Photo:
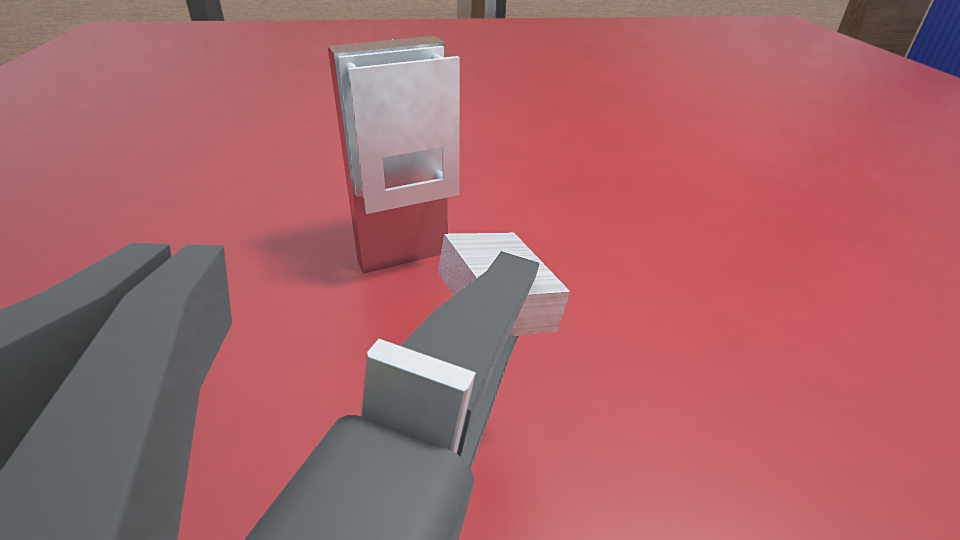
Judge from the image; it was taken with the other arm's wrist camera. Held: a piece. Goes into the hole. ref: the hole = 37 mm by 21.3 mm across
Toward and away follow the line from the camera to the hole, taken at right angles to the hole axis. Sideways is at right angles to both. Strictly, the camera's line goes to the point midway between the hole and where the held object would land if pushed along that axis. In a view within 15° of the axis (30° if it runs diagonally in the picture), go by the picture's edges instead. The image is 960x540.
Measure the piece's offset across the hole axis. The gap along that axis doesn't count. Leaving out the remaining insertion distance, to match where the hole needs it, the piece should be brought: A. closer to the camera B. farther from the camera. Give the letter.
A
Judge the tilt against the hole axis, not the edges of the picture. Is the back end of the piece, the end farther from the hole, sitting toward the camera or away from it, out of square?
Toward the camera
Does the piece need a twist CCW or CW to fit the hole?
It needs a 12° twist CCW.
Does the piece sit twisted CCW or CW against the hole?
It sits twisted 12° CW.
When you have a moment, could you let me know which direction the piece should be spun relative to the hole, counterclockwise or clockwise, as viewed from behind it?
Counterclockwise
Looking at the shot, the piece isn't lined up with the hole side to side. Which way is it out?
Left
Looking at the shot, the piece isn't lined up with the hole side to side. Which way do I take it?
Right
